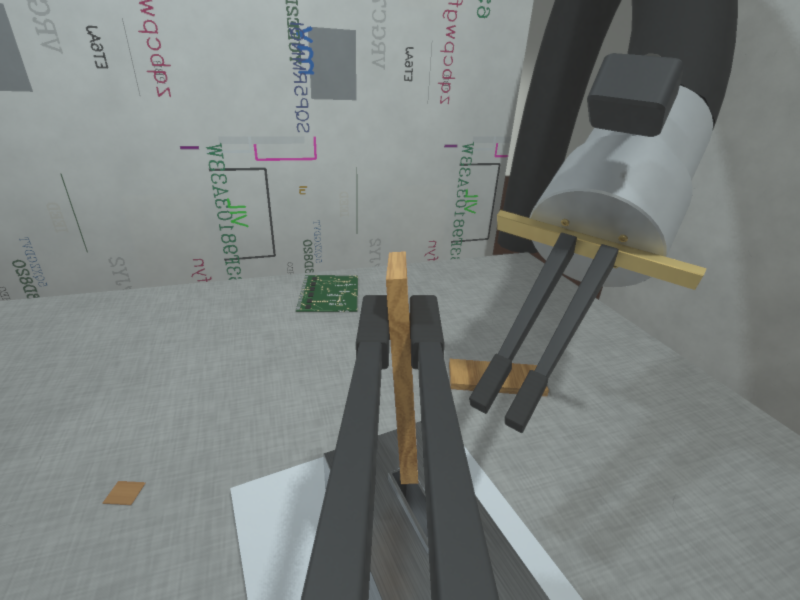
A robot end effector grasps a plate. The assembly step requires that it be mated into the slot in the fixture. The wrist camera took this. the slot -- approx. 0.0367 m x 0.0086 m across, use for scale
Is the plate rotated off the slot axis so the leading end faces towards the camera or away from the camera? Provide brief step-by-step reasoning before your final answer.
If it were straight, the plate would be seen about 41° from end-on
It's seen about 50° from end-on
Its tail end leans 50 - 41 = 9° away from the camera, so its leading end points towards the camera
Answer: towards
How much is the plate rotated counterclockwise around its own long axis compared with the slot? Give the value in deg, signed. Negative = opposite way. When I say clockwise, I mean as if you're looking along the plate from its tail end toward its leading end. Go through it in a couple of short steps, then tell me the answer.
Across its leading end, its midline runs from (401, 452) to (416, 452)
Matched to the slot, that would run from (401, 455) to (415, 449)
So it's rolled about 26° clockwise
Answer: -26
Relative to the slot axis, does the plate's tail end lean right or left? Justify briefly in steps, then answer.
Leading end at (409, 452)
50 mm back along its center line: (402, 344)
If it were straight, that would be at (416, 355)
The difference has a component of 16.1 px left
At about 2.72 px/mm, that's 16.1 / 2.72 = 5.9 mm
Its tail end leans asin(5.9 / 50) = 7° that way, so its leading end points right
Answer: left
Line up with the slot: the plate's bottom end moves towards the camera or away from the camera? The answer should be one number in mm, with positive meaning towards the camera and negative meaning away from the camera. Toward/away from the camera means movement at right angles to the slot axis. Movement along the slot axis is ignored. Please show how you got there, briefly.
Leading end at (409, 452), slot at (418, 502)
Gap along the axis ≈ 27.5 mm
Pushed straight in, it lands at (405, 495)
Its miss has a component of 5.3 px away from the camera
Scale that way ≈ 2.0 px/mm
Offset = 5.3 / 2.0 = 2.6 mm
Answer: 2.6
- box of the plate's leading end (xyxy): [401, 426, 418, 484]
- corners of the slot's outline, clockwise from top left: (391, 473), (408, 467), (448, 535), (430, 543)
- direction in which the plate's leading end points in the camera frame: [0.06, 0.94, 0.35]
